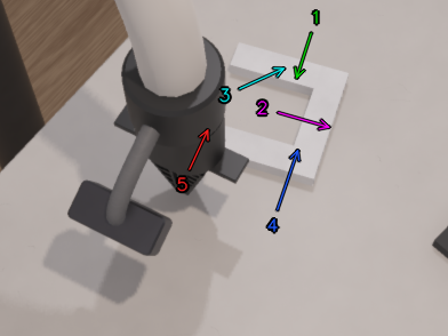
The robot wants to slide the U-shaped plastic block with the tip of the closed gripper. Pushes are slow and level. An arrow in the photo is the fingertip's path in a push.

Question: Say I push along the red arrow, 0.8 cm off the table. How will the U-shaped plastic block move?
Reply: It slides, and turns clockwise by about 15° (seen from above).
